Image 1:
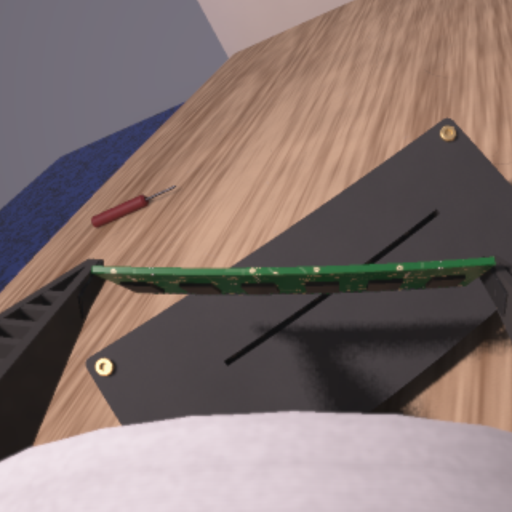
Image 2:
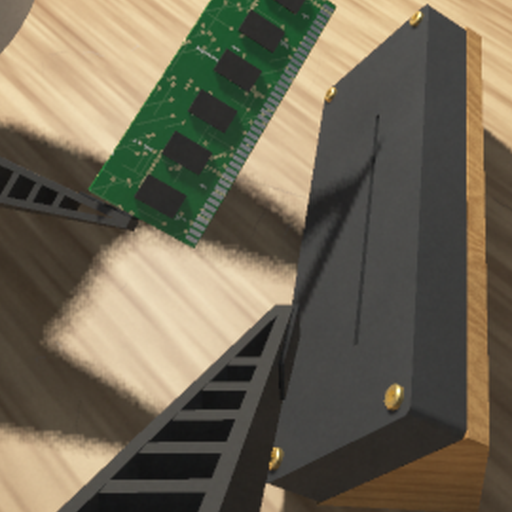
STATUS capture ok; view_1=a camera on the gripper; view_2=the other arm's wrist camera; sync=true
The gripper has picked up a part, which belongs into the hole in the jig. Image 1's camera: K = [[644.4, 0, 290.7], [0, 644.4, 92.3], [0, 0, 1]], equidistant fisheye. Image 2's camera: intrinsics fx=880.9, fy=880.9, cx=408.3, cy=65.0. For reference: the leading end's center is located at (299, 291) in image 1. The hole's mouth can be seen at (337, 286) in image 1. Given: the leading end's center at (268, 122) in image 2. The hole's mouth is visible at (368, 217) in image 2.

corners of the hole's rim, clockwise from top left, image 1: (227, 358), (433, 211), (437, 216), (231, 363)
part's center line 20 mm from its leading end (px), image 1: (294, 280)
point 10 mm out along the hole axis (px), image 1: (339, 279)
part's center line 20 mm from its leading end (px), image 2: (211, 86)
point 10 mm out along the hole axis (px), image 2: (341, 203)
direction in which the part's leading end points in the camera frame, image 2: [0.78, 0.54, 0.33]
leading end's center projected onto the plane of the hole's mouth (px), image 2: (370, 178)
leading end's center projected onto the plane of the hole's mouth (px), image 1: (298, 316)

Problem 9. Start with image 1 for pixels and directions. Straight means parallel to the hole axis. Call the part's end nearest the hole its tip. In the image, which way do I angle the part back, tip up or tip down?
Tip down

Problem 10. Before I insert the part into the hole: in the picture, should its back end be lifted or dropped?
Lifted

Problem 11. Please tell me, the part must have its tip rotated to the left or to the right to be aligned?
To the left.

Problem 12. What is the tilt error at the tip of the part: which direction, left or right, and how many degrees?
Right, 4°

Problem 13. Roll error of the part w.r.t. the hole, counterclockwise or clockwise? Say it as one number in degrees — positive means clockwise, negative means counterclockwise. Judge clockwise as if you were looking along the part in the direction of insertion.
+35

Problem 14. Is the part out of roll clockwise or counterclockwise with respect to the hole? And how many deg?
35° clockwise

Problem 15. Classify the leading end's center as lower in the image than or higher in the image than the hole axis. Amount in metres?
0.0095 m lower

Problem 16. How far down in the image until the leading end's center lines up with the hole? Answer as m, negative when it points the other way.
-0.0095

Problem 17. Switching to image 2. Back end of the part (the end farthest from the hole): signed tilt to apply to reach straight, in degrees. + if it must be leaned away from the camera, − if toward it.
-5°

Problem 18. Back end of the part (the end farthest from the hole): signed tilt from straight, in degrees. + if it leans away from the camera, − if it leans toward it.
5°
